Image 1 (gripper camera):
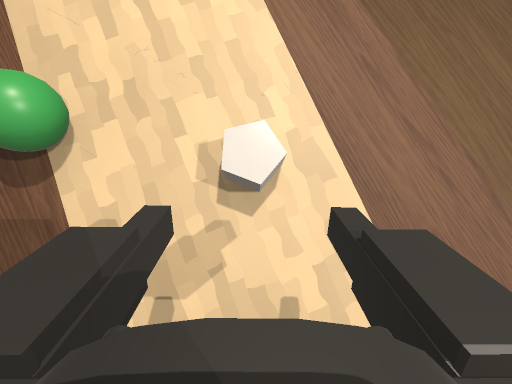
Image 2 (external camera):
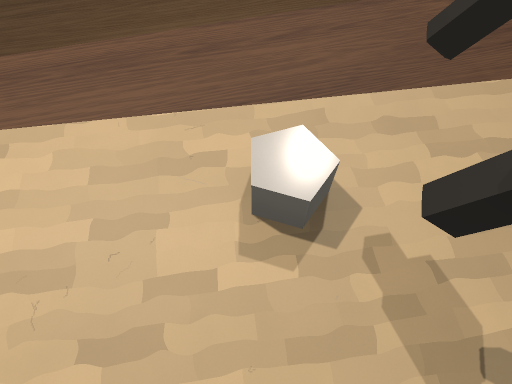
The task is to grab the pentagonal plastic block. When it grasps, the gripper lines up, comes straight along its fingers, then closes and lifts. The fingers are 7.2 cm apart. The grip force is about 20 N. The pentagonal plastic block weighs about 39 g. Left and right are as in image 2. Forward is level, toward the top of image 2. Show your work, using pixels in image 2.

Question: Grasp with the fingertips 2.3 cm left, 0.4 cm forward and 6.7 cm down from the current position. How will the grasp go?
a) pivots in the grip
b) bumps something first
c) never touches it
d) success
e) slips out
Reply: Open fingertips: (323, 258) and (343, 144)
Their height above the table: 1.0 cm
Way in: clear.
The fingers overlap it by 0.6 cm from their tips.
They meet a corner or a slope.
That's too steep for friction to hold.
Answer: e
